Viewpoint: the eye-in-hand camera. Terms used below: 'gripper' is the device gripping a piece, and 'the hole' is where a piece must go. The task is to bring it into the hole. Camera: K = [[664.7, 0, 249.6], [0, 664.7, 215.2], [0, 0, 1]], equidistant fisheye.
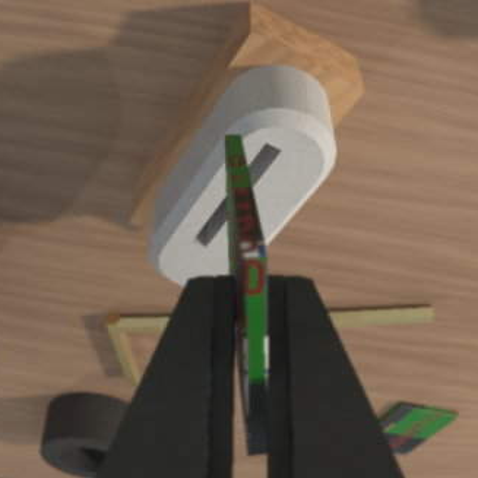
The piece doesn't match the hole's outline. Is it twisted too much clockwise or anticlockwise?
anticlockwise

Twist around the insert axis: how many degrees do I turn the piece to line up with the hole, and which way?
30.0°, clockwise

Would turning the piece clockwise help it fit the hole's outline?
Yes.

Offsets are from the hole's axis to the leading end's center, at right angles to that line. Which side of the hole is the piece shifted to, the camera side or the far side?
The camera side, 10 mm.

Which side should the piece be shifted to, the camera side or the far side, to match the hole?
The far side, 10 mm.

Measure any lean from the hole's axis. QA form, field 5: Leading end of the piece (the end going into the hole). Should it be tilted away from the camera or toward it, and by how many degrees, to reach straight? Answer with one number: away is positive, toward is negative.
-19.6°

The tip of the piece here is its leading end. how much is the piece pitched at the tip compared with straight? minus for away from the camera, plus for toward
-19.6°

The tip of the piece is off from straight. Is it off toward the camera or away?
away

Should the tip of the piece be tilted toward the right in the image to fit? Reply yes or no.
yes

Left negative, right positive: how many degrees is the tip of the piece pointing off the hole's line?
-4.0°
